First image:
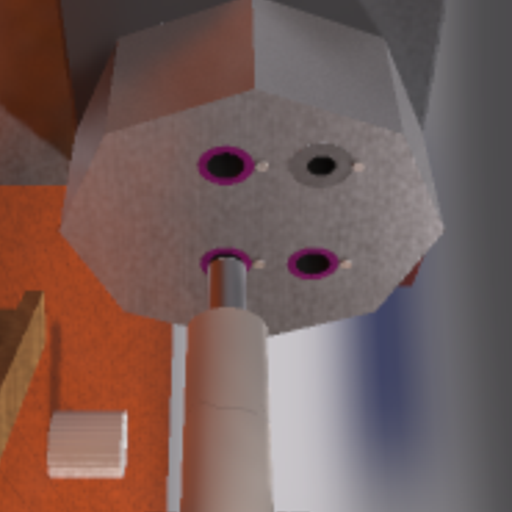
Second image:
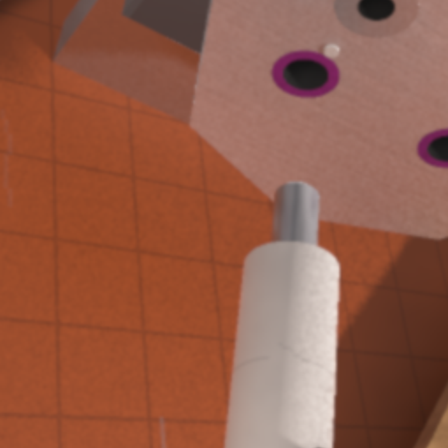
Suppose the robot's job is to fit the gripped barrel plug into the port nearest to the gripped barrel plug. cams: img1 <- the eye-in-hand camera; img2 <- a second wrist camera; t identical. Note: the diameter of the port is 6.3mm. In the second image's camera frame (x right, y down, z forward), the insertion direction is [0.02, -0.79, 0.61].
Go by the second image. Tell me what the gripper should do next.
It's lined up and straight, so guide it straight in.
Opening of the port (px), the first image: (225, 165)
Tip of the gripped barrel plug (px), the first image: (226, 264)
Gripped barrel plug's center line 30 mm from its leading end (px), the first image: (226, 469)
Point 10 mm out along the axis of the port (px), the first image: (225, 214)
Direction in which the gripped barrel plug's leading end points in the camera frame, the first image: [0.00, -0.62, 0.79]
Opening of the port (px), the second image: (305, 74)
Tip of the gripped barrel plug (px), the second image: (297, 190)
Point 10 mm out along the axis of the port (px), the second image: (301, 131)
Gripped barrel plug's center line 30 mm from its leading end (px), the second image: (280, 424)
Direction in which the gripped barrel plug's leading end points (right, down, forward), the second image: [0.02, -0.79, 0.61]
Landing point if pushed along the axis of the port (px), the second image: (305, 73)
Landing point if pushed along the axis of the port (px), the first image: (226, 165)
